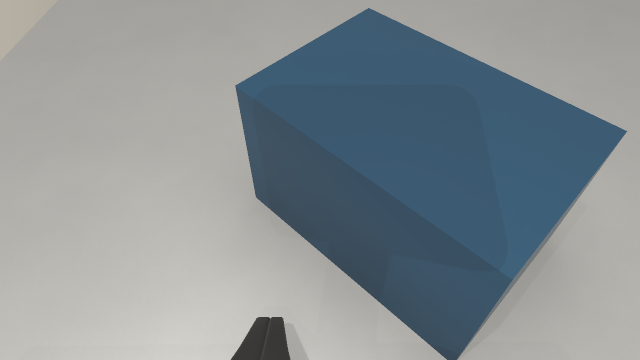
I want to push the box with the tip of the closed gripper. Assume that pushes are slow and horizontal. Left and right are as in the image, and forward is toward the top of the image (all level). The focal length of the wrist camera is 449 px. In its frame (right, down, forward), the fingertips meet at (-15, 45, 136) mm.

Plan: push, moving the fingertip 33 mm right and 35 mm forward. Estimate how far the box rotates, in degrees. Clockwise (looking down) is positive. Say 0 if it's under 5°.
0
